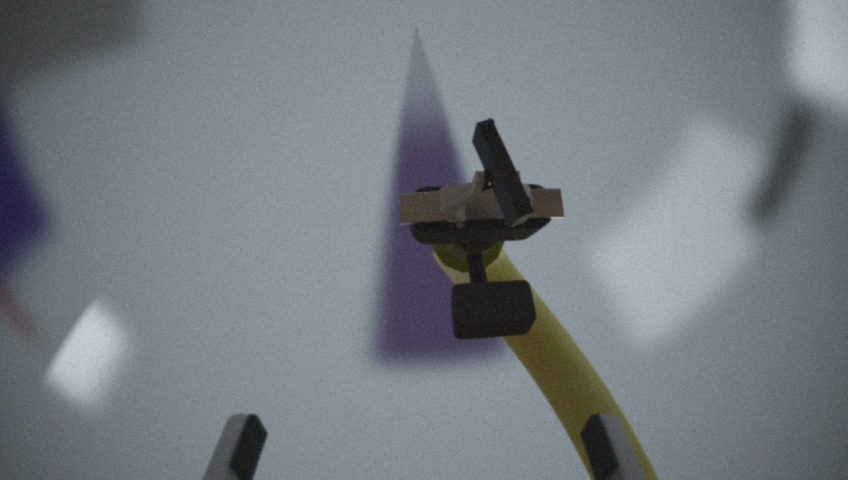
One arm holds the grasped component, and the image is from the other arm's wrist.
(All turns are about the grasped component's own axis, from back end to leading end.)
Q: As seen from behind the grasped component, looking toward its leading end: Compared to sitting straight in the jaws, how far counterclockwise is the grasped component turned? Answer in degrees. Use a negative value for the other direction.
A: -17

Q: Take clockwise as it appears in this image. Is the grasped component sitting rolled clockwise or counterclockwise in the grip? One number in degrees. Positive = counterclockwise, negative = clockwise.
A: 17
